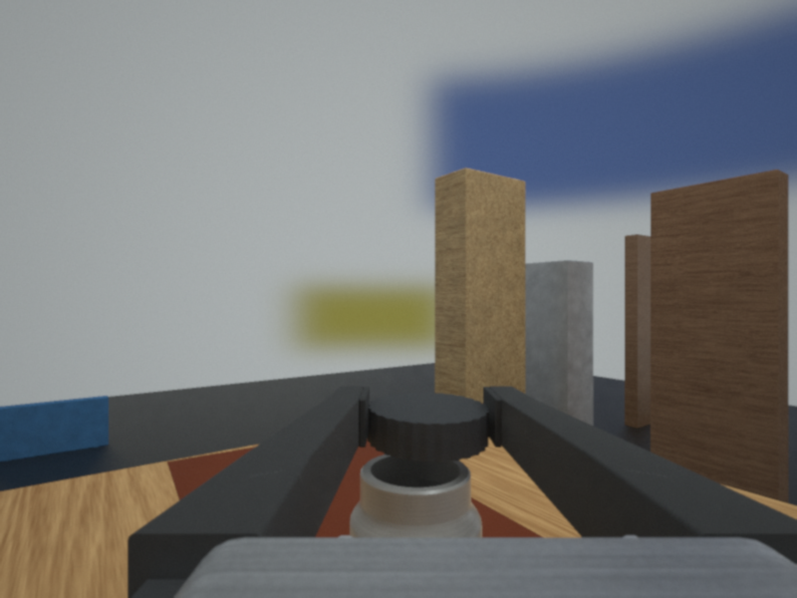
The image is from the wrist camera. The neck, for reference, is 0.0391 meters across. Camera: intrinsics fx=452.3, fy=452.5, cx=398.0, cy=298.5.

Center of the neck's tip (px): [415, 468]
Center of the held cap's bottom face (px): [427, 439]
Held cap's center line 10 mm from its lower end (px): [428, 412]
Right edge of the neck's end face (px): [468, 470]
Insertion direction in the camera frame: [0.00, 1.00, 0.00]
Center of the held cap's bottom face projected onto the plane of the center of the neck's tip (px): [427, 464]
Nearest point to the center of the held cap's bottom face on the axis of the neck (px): [415, 443]
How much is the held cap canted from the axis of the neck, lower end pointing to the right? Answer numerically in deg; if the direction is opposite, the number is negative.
-1
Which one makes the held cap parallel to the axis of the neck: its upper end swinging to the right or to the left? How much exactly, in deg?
Left, 1°
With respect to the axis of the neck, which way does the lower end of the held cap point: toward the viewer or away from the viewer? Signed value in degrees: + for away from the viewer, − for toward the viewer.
1
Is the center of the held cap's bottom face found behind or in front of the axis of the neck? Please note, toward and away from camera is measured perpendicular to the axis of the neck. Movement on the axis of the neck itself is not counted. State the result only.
Behind
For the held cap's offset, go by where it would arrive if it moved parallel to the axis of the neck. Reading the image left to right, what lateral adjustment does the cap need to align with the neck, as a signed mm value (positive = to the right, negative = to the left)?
-4.4 mm
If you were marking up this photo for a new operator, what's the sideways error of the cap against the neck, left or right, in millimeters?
Right, 4.4 mm
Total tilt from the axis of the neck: 2°
